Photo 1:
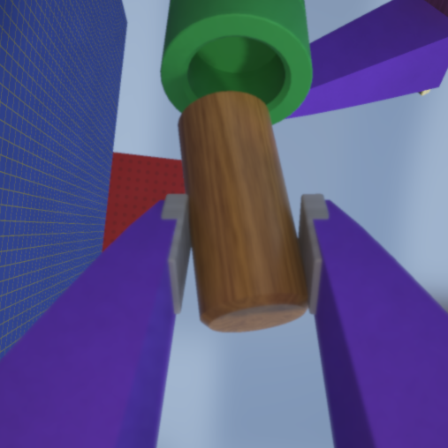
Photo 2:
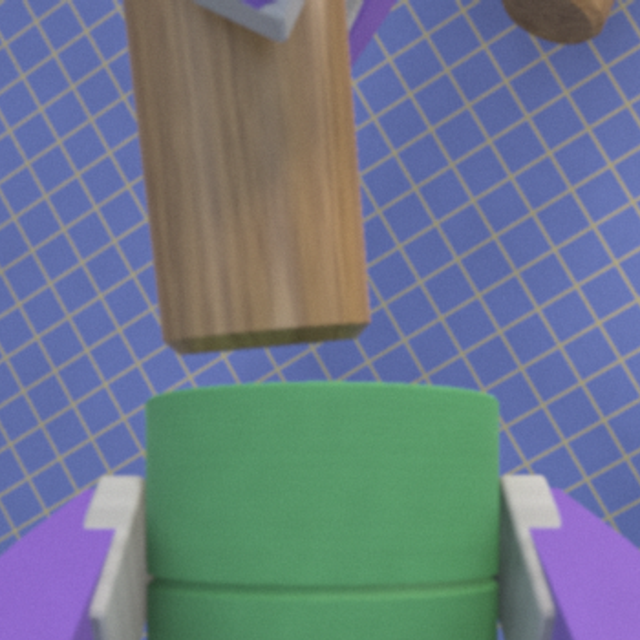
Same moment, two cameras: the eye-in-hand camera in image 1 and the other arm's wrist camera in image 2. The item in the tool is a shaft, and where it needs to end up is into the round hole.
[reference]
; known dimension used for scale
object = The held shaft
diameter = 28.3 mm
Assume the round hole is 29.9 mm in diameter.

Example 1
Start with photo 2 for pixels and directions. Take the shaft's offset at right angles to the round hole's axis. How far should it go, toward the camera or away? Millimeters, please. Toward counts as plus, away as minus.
+4.3 mm

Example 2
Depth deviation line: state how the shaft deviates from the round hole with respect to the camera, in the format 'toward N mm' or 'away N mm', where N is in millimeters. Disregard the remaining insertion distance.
away 4.3 mm

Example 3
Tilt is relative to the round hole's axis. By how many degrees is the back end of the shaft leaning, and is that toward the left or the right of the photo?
5°, toward the left.

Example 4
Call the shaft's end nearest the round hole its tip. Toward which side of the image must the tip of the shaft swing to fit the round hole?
Left

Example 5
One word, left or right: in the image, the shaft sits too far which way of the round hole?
left

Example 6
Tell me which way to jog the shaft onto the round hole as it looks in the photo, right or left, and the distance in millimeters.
Right, 7.1 millimeters

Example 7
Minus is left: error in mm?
-7.1 mm

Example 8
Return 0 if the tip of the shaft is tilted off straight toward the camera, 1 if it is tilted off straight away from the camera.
1

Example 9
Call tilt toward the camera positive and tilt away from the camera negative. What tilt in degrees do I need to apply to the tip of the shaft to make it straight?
+9°

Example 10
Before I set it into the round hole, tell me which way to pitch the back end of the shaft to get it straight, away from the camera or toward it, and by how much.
Away from the camera by 9°
